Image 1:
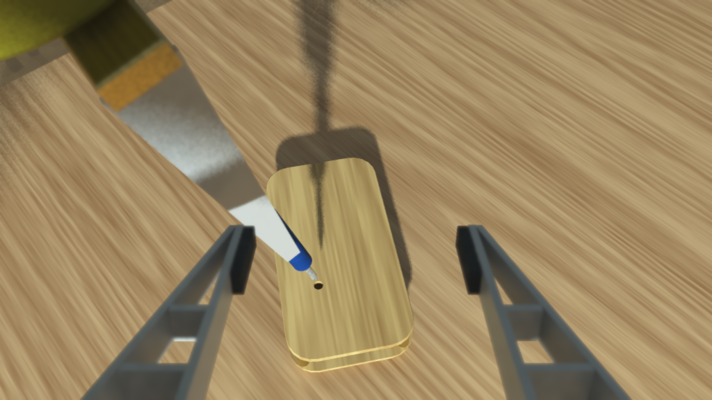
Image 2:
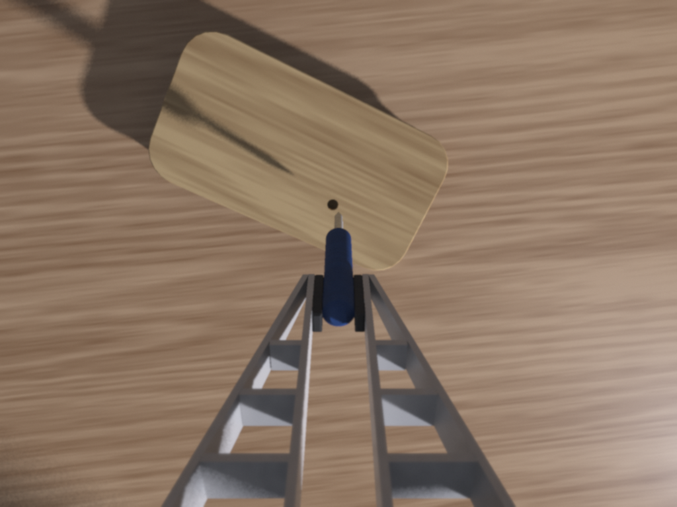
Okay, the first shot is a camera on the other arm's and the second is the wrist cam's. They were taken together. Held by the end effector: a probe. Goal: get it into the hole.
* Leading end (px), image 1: [317, 280]
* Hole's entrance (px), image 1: [318, 285]
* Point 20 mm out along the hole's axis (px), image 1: [314, 262]
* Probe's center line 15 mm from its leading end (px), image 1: [306, 266]
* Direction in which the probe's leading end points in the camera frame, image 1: [0.23, 0.47, 0.85]
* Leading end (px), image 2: [338, 212]
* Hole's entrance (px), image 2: [332, 204]
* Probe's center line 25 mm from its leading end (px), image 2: [338, 246]
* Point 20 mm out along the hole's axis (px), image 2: [334, 215]
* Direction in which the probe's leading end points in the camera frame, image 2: [0.00, -0.49, 0.87]
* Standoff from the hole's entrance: 8.7 mm
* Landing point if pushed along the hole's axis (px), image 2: [337, 207]
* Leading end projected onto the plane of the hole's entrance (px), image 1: [318, 289]
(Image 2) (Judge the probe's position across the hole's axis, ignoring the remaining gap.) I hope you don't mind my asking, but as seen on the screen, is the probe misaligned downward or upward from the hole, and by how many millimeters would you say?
Downward, 1.1 mm
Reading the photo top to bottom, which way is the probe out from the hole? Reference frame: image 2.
Toward the bottom
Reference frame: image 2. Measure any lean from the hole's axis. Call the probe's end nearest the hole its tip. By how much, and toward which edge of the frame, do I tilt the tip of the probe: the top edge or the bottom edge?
13° toward the bottom edge
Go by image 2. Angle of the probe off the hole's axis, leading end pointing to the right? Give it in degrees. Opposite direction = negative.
2
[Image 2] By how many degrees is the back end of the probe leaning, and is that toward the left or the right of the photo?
2°, toward the left.
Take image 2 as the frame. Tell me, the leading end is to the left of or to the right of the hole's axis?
Right
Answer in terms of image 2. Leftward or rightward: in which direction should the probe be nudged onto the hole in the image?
Leftward
